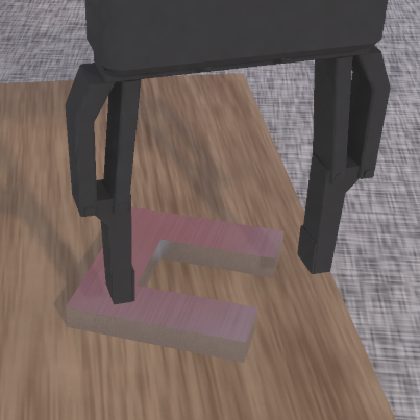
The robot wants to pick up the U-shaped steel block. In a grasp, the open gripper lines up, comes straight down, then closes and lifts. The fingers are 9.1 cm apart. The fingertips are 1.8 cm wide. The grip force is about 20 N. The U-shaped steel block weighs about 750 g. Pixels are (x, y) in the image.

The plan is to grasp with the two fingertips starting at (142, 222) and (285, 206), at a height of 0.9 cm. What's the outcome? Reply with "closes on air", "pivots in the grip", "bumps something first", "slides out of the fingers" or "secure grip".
bumps something first
